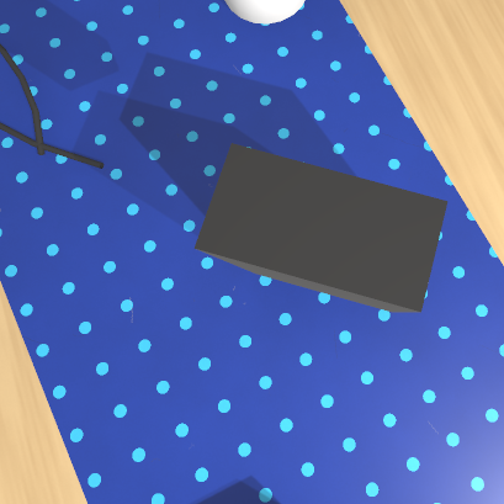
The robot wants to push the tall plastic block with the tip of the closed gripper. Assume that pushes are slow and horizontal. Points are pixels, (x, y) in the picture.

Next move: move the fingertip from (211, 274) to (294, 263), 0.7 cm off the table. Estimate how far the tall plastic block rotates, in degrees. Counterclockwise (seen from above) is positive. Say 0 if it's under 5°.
0
